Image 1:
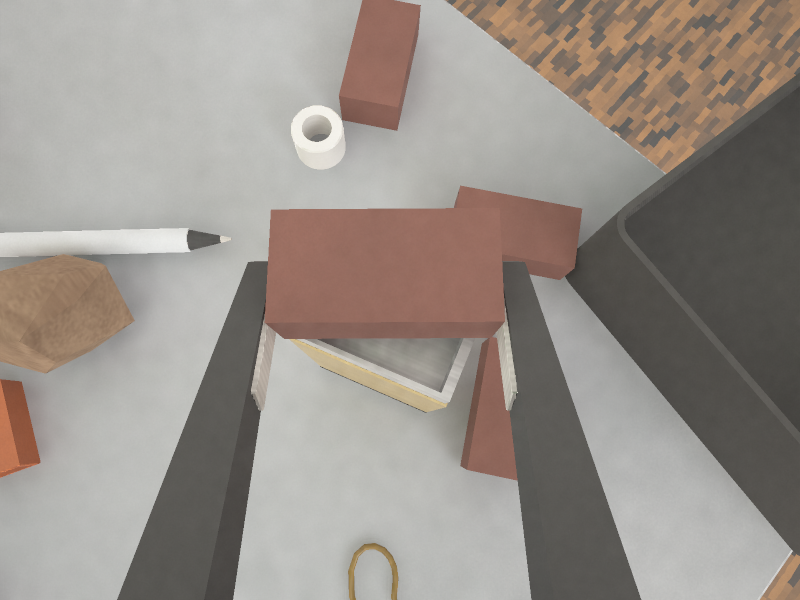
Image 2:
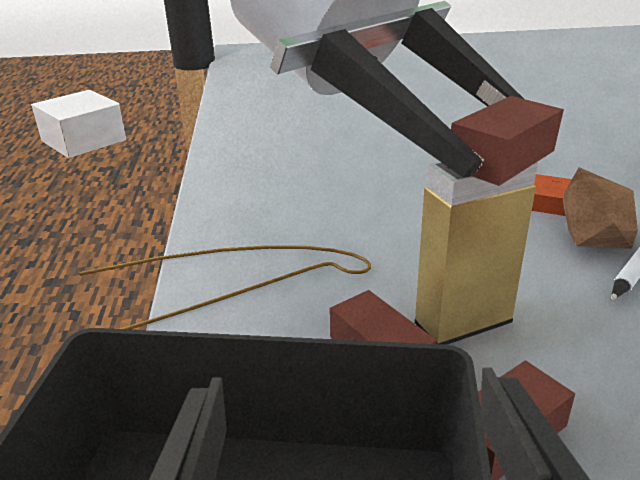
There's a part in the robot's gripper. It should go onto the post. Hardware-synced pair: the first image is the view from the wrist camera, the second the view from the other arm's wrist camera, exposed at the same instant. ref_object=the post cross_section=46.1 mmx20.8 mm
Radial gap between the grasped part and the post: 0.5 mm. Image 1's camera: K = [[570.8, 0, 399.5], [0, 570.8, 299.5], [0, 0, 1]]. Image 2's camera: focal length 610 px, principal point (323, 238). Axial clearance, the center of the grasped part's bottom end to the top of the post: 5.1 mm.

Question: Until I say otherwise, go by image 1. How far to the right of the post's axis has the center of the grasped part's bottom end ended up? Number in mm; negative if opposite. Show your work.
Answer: Lower end at (387, 288), post at (382, 328)
Gap along the axis ≈ 5.1 mm
Pushed straight on, it lands at (387, 292)
Its miss has a component of 5.2 px to the right
Scale that way ≈ 3.85 px/mm
Offset = 5.2 / 3.85 = 1.4 mm
=> 1.4
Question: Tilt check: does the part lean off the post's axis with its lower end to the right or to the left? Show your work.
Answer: Lower end at (387, 288)
20 mm back along its center line: (384, 264)
If it were straight, that would be at (387, 267)
The difference has a component of 3.0 px to the left
At about 4.57 px/mm, that's 3.0 / 4.57 = 0.7 mm
Its back end leans asin(0.7 / 20) = 2° that way, so its lower end points to the right
=> right
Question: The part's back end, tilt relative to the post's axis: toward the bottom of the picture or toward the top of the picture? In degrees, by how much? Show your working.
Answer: Lower end at (387, 288)
20 mm back along its center line: (384, 264)
If it were straight, that would be at (387, 267)
The difference has a component of 2.5 px toward the top of the picture
At about 4.41 px/mm, that's 2.5 / 4.41 = 0.6 mm
Its back end leans asin(0.6 / 20) = 2° that way, so its lower end points toward the bottom of the picture
=> up, 2°
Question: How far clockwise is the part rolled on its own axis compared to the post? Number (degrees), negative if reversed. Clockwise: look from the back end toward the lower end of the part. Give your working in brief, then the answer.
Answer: Across its lower end, its midline runs from (286, 288) to (488, 287)
Matched to the post, that would run from (296, 250) to (482, 327)
So it's rolled about 23° anticlockwise
=> -23
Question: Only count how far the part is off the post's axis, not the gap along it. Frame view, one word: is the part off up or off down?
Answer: up
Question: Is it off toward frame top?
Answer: Yes
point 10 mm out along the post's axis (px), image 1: (381, 322)
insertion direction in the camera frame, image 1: [-0.02, 0.21, 0.98]
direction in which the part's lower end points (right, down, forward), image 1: [0.01, 0.24, 0.97]
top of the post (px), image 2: (482, 163)
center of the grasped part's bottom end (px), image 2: (501, 159)
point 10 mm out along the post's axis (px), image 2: (485, 143)
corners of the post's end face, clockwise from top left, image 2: (428, 164), (508, 146), (537, 162), (453, 182)
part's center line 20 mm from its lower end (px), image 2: (509, 116)
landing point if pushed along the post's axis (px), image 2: (500, 169)
